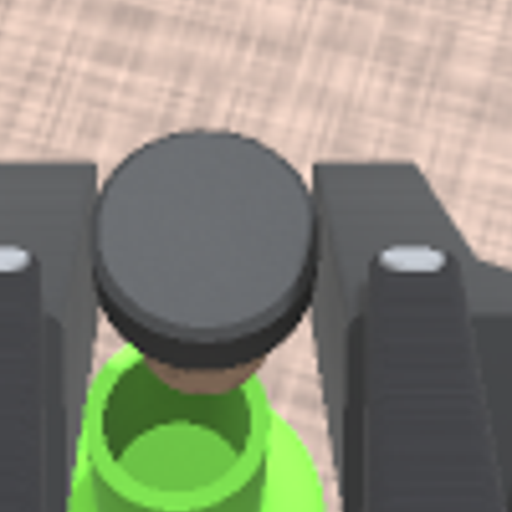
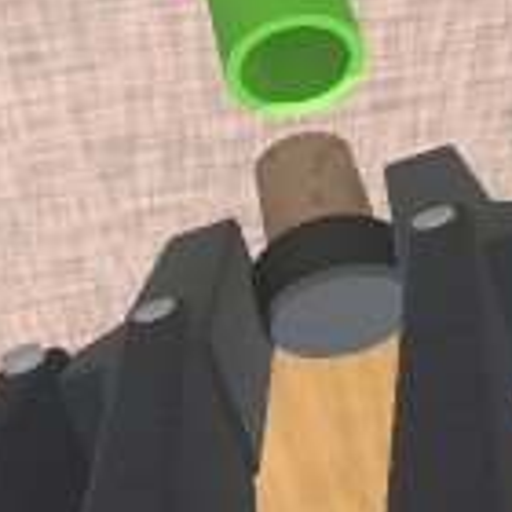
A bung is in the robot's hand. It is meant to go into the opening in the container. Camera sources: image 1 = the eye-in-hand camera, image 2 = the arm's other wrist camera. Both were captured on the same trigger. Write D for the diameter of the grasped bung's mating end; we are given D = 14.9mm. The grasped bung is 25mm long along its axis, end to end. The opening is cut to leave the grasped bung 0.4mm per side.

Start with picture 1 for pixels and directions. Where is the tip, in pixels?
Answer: (204, 331)
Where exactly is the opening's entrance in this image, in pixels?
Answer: (176, 420)
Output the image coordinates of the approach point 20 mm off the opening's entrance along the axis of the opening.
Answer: (173, 354)
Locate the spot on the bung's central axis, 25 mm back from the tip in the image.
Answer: (204, 230)
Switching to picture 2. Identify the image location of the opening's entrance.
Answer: (295, 66)
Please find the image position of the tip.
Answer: (303, 164)
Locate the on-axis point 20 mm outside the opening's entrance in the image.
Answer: (325, 178)
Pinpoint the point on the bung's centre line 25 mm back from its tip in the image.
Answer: (342, 316)
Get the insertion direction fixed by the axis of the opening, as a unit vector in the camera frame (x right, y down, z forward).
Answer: [-0.21, -0.81, 0.55]
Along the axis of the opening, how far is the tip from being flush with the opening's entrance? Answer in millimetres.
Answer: 13 mm
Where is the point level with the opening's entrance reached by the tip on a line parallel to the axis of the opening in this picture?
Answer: (285, 95)
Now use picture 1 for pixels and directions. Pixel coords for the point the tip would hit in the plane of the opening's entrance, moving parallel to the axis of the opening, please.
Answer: (204, 374)
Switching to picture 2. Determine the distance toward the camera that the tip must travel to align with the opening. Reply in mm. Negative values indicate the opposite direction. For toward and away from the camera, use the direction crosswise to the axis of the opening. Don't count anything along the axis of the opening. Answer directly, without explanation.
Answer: 5
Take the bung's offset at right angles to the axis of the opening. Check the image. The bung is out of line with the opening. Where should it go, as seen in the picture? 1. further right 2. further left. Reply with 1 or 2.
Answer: 1
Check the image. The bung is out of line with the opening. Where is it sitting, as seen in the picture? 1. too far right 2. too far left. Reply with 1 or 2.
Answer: 2
